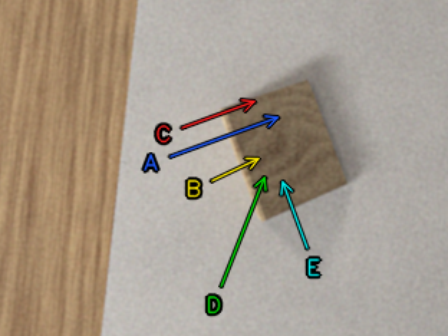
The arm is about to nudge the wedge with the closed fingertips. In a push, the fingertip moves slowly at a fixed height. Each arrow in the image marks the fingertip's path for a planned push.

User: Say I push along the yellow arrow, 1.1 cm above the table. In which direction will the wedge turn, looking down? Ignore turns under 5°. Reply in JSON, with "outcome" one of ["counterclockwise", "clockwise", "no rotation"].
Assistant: {"outcome": "no rotation"}

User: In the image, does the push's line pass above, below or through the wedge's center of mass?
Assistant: Through it

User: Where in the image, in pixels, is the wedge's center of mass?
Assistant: (272, 152)

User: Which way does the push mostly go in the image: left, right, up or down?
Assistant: right

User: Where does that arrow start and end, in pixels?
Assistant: From (211, 180) to (258, 158)
